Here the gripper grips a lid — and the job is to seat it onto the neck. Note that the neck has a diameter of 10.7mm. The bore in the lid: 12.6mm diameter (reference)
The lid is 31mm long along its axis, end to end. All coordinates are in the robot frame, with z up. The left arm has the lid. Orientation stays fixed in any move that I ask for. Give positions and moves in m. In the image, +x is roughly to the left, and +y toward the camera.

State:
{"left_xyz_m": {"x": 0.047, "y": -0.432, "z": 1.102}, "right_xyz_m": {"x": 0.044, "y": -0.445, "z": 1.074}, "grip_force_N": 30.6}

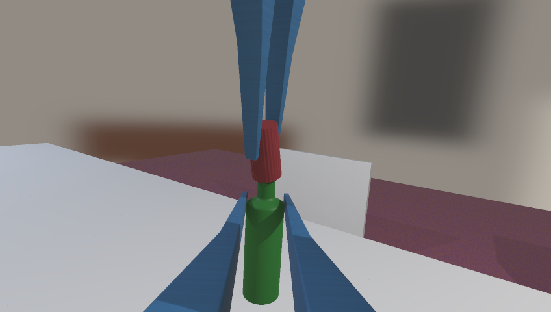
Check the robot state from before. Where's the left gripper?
{"x": 0.047, "y": -0.432, "z": 1.102}
